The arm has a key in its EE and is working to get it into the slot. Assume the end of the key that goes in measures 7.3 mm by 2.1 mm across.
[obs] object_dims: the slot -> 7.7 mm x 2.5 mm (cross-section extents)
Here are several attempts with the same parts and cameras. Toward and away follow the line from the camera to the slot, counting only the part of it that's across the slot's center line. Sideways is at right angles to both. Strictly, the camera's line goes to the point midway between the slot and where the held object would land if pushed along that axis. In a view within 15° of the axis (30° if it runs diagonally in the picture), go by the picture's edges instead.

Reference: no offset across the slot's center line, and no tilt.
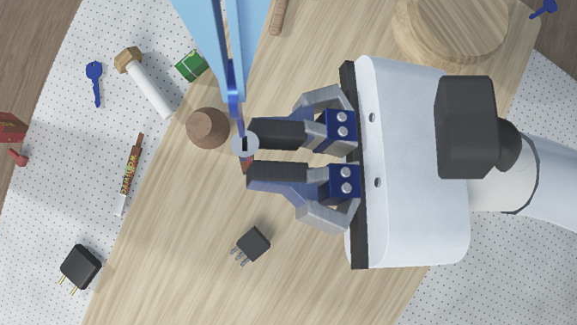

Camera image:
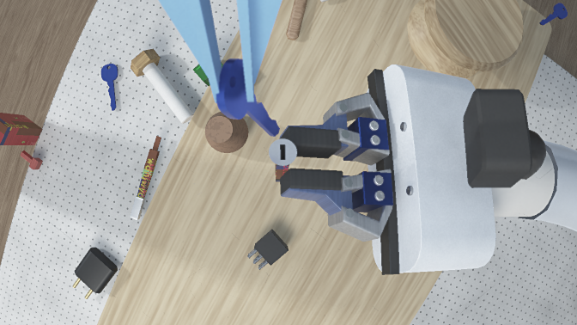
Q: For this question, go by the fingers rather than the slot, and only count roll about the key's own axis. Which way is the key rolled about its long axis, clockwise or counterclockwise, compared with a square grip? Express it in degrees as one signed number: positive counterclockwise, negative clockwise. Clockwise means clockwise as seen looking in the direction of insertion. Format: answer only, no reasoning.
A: -16

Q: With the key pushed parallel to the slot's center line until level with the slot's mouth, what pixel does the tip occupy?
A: [276, 146]

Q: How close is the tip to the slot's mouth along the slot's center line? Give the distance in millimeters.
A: 21.4 mm

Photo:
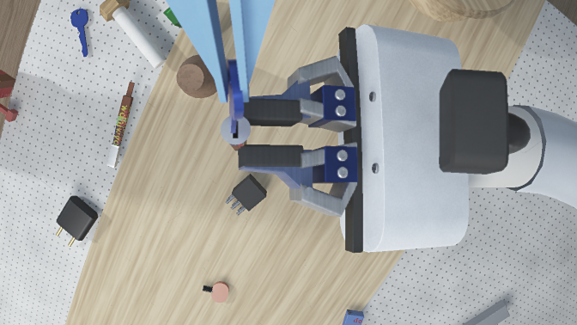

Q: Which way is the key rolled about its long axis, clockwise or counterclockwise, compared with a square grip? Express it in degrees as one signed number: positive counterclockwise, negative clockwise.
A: 8

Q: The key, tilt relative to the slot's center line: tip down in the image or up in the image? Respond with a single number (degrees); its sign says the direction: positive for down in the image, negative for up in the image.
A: 9

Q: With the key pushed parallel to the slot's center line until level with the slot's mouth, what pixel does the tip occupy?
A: [232, 128]

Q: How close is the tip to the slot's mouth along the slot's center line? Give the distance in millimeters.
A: Can't tell exactly when looking along the axis: roughly 0 to 9 mm. A side view would settle it.

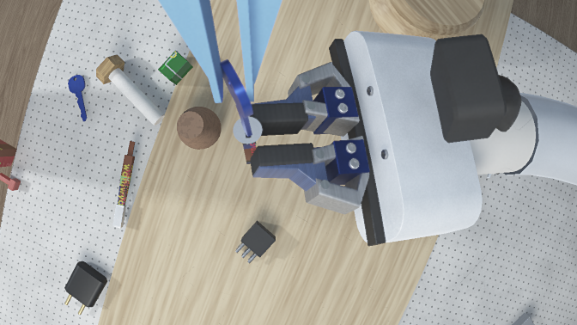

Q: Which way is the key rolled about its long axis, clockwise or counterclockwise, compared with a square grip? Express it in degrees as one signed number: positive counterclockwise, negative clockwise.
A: 26

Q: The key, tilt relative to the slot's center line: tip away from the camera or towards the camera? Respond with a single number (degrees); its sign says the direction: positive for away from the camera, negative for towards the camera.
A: 0

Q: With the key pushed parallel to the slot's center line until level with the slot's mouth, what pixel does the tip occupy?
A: [248, 139]

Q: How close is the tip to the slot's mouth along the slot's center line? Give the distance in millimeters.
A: 10.4 mm

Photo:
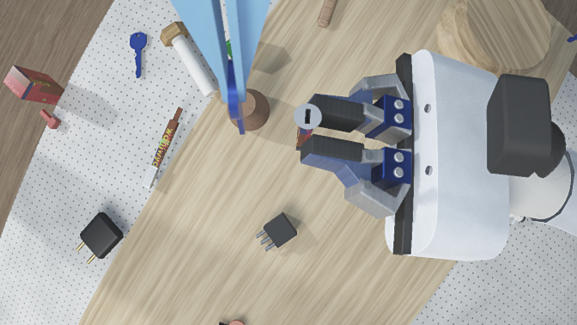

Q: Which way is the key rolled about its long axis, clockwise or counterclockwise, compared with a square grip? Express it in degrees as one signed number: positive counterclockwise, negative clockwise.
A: 0

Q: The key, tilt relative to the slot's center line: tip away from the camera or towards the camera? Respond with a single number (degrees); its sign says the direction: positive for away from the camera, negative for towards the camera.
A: 2

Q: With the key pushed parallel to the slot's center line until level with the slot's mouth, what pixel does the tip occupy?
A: [244, 139]

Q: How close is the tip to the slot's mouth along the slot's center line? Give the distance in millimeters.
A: 14.7 mm

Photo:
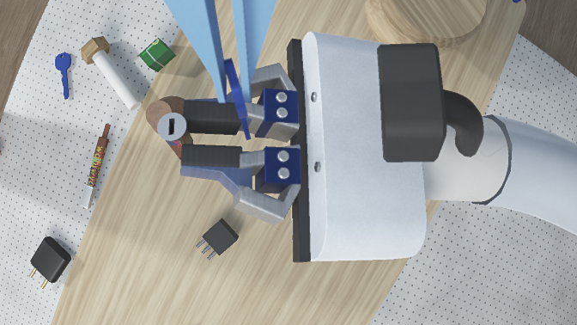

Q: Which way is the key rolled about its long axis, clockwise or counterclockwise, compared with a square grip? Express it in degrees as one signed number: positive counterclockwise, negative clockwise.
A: 15

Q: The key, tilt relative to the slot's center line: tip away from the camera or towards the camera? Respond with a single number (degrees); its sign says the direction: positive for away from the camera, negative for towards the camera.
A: -3

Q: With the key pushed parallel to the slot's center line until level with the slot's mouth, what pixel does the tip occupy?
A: [247, 135]

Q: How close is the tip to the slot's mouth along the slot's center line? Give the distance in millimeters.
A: 0.2 mm
